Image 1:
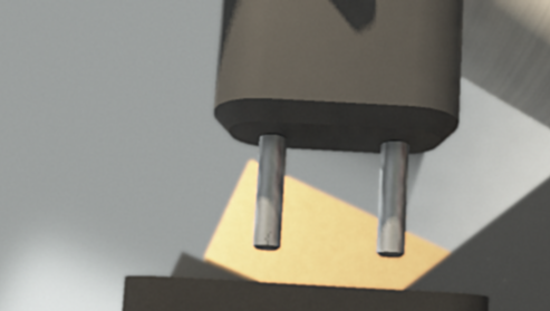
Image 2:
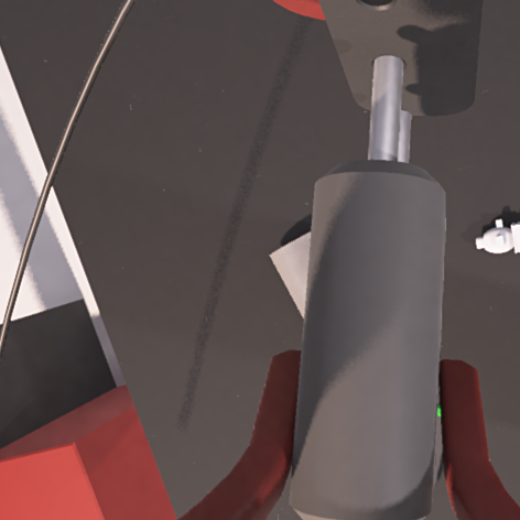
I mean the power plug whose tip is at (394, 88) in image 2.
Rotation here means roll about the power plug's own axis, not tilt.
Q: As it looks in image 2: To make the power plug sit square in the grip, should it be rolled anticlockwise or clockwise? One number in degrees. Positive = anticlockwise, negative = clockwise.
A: -7

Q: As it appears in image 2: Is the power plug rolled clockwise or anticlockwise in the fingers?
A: anticlockwise

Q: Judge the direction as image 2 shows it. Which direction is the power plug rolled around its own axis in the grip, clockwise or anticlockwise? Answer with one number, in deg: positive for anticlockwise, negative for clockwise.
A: 7
